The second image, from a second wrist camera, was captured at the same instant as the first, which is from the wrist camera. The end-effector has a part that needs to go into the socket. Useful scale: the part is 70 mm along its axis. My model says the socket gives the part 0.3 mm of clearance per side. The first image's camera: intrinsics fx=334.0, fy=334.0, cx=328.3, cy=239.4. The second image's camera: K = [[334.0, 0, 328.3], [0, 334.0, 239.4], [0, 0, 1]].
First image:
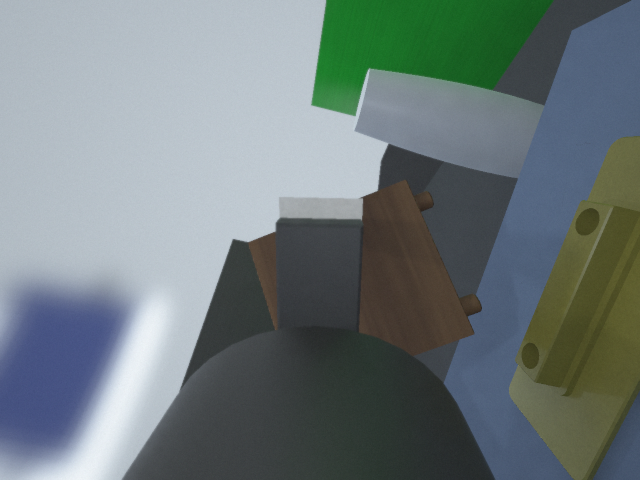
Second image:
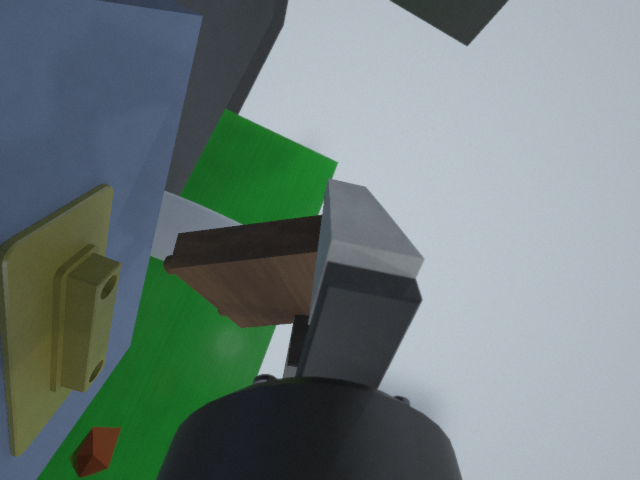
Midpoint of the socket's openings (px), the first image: (557, 292)
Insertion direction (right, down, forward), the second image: [-0.90, -0.38, -0.18]
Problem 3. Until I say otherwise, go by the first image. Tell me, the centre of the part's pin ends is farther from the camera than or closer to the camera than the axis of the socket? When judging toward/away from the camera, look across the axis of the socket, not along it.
Farther
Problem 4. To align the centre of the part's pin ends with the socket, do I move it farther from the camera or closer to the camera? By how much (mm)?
29.9 mm closer
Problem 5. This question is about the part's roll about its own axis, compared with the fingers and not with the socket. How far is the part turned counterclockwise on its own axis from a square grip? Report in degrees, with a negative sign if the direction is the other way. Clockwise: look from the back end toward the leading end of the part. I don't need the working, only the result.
26
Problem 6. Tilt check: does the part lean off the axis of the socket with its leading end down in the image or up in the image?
Up
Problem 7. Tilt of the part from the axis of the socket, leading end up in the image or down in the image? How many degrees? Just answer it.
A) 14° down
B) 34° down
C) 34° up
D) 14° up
C
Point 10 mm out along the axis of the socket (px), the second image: (135, 343)
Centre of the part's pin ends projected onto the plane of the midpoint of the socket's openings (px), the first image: (500, 259)
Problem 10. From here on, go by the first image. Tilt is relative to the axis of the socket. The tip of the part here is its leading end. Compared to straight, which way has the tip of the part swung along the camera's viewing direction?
Toward the camera
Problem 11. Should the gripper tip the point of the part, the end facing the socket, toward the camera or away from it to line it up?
Away from it
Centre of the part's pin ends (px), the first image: (453, 248)
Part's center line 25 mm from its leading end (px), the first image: (388, 273)
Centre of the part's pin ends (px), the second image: (197, 289)
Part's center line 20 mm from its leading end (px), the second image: (246, 284)
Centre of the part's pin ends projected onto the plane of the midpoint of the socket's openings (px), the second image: (151, 272)
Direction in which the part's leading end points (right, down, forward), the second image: [-0.98, 0.12, 0.13]
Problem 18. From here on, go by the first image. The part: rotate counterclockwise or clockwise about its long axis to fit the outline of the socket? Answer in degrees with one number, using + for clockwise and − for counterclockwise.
26
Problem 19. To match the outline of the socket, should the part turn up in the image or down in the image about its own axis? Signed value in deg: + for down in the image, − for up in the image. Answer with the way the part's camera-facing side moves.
26
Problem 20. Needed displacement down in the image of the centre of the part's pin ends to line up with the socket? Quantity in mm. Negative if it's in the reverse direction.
6.2
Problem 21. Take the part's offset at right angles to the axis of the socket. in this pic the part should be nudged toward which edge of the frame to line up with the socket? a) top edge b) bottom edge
b
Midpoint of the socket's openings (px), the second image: (102, 333)
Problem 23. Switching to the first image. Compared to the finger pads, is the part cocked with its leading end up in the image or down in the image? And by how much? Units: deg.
23° up
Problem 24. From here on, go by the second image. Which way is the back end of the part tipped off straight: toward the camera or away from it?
The back end is tipped toward the camera.
